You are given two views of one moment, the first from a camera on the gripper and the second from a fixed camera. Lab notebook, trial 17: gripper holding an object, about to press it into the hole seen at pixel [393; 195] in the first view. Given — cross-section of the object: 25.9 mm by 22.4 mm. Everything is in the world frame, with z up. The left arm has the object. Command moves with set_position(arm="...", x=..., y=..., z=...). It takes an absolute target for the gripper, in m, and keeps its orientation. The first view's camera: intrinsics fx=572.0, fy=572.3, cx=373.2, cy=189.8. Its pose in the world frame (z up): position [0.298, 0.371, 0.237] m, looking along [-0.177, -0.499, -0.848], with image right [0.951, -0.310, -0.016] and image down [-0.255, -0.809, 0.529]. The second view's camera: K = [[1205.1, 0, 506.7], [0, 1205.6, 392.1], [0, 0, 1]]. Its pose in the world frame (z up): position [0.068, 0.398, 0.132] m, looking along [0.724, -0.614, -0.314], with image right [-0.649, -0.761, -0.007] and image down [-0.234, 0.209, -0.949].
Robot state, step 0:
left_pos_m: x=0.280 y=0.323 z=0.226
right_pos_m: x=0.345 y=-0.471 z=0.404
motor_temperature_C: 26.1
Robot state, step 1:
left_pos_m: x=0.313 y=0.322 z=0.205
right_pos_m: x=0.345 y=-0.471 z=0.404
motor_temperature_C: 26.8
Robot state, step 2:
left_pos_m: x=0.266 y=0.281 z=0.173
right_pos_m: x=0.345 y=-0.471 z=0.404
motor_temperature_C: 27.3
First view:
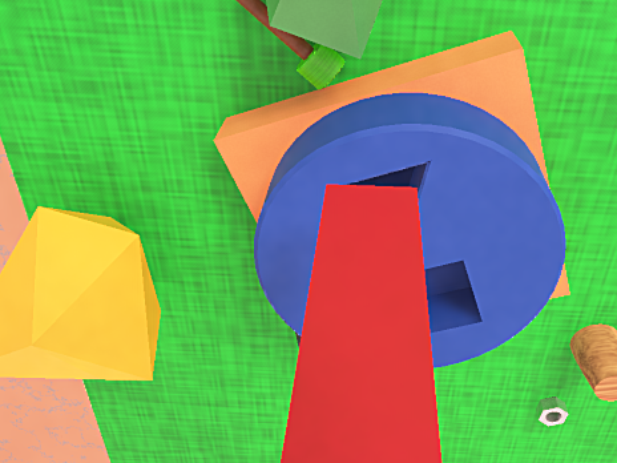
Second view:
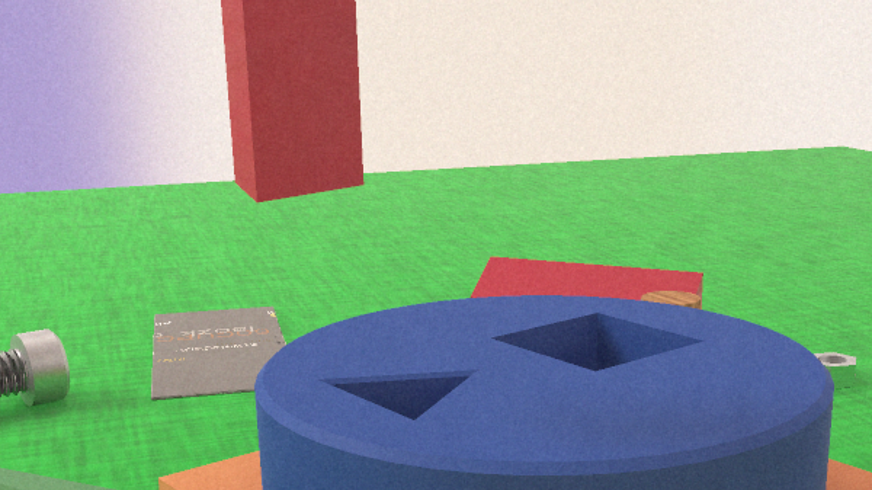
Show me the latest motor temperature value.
27.3 C
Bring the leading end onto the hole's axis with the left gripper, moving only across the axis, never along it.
set_position(arm="left", x=0.266, y=0.256, z=0.173)
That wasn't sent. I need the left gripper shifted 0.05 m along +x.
set_position(arm="left", x=0.316, y=0.281, z=0.173)
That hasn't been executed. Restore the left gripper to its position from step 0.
set_position(arm="left", x=0.280, y=0.323, z=0.226)
